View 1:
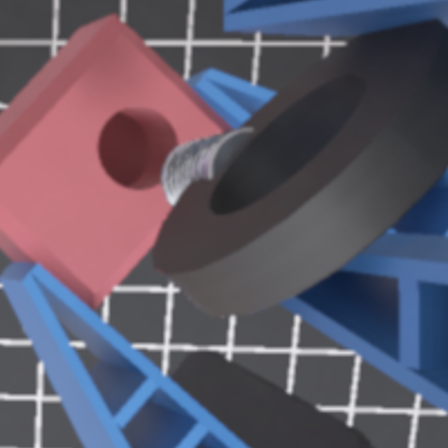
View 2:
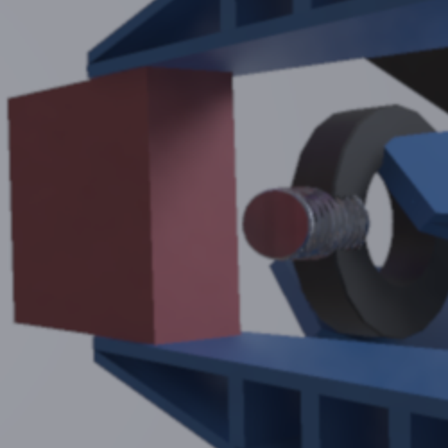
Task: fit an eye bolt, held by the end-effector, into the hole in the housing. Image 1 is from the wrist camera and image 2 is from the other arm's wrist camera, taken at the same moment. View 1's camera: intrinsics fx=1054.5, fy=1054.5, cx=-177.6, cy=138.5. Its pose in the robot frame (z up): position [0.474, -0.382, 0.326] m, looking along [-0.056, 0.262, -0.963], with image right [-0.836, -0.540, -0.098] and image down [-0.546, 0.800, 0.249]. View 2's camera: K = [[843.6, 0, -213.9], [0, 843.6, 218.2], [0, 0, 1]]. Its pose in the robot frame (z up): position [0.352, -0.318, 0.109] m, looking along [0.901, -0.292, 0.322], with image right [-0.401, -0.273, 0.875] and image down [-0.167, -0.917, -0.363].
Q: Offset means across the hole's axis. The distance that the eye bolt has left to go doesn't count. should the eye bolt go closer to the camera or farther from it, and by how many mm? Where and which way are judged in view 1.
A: closer to the camera, 2 mm

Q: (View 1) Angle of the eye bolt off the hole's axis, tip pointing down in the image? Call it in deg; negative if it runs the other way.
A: 3

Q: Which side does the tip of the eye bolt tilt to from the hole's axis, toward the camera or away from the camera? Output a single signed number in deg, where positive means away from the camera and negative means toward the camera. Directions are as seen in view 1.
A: 2

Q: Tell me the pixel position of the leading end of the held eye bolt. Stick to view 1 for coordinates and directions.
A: (200, 180)

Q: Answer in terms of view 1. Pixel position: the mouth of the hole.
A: (138, 148)

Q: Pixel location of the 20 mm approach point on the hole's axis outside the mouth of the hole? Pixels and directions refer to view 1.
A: (208, 142)

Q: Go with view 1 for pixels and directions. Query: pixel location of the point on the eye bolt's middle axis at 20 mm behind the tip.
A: (282, 169)

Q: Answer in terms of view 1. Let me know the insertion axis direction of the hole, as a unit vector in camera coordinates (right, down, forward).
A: [-0.09, 0.04, 0.99]

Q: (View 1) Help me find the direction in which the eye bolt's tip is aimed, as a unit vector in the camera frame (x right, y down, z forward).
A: [-0.06, 0.10, 0.99]

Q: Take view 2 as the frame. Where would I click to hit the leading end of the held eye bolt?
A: (274, 224)

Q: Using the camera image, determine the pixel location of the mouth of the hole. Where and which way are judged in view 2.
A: (176, 237)

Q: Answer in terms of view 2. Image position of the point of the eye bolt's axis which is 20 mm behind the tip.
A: (360, 222)

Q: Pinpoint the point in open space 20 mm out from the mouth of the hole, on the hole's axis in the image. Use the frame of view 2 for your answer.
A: (279, 232)

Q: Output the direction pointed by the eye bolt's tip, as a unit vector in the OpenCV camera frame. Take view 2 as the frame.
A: [-0.89, 0.01, -0.46]

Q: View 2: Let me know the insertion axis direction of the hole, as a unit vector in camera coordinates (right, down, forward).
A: [-0.92, 0.02, -0.40]

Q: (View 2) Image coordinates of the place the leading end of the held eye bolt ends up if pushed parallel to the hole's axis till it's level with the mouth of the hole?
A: (207, 226)

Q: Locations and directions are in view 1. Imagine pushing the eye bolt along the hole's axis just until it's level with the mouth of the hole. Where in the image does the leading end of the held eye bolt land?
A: (157, 180)
